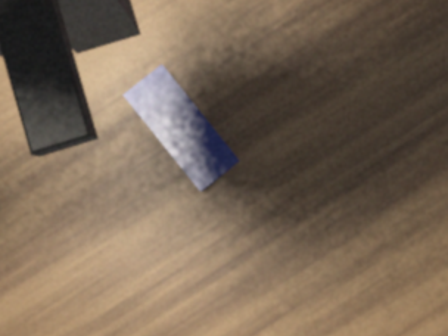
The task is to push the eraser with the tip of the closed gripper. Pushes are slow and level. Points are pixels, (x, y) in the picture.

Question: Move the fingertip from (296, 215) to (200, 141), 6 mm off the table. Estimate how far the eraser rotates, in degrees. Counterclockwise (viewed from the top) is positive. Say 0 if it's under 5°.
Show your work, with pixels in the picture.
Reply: In the picture, it goes mostly left.
The center of mass is at (182, 128).
The push's line passes through the center of mass.
Pushing left, through the center of mass, slides it with almost no turn.
Answer: 0
